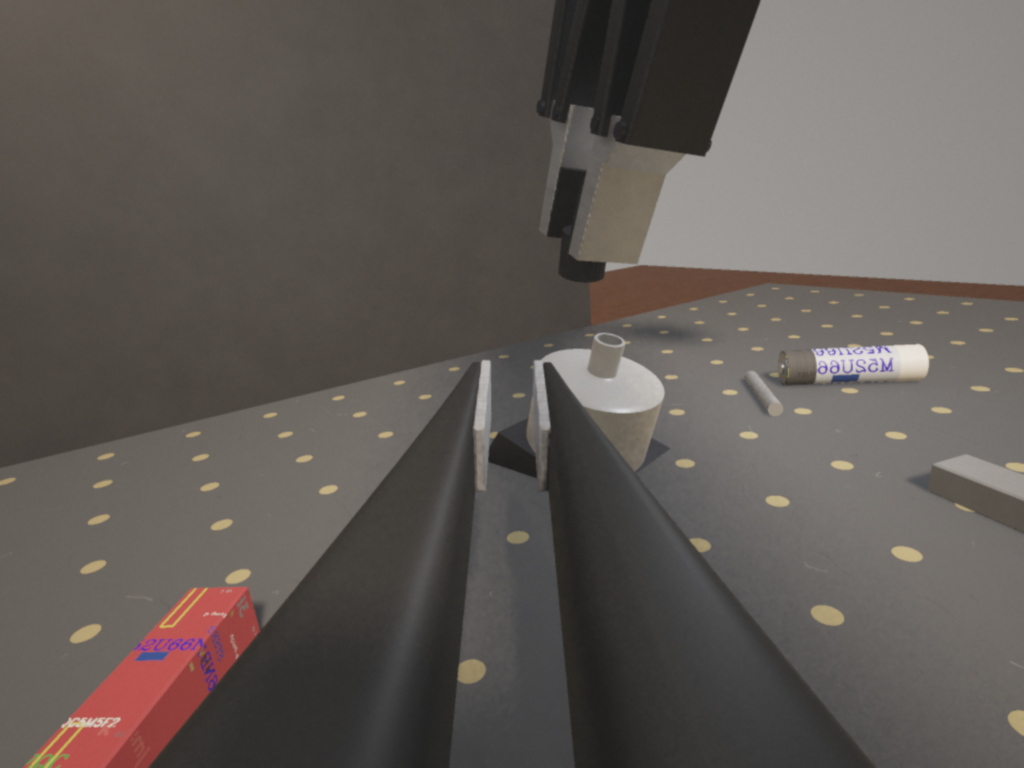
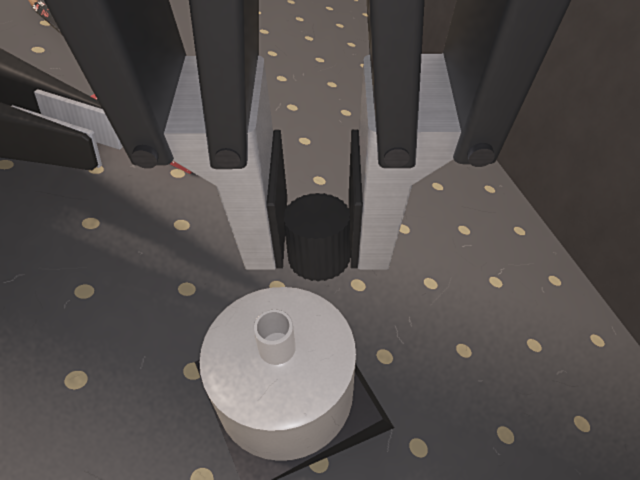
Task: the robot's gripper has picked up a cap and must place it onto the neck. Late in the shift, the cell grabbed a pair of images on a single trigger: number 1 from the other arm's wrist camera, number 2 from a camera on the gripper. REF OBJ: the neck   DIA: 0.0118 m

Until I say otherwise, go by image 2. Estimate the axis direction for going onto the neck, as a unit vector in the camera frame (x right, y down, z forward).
[0.02, 0.63, 0.78]
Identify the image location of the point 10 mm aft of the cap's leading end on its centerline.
(317, 231)
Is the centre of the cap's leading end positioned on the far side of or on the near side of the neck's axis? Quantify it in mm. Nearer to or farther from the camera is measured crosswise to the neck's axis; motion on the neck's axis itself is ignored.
8.0 mm to the far side
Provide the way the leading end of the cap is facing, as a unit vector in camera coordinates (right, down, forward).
[0.04, 0.70, 0.72]
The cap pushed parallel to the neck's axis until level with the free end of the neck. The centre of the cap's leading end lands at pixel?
(320, 297)
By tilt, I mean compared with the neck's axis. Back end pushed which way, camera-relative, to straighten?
Toward the camera.
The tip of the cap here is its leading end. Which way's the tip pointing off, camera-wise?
Toward the camera.
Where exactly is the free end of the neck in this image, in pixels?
(273, 326)
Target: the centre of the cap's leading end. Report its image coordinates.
(319, 257)
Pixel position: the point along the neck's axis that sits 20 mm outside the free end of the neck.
(266, 288)
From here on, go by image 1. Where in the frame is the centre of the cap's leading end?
(581, 274)
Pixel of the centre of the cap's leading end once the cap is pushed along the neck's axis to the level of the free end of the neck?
(571, 324)
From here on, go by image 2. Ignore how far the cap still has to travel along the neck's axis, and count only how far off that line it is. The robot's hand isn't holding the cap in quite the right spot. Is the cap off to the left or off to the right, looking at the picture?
It's off to the right.
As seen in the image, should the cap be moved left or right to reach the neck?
Left
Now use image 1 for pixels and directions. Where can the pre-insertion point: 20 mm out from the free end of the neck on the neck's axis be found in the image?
(621, 289)
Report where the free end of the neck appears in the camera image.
(609, 339)
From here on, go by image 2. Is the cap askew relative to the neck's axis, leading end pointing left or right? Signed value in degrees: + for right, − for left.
0
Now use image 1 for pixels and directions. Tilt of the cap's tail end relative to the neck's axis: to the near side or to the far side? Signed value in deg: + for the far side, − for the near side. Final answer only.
-4
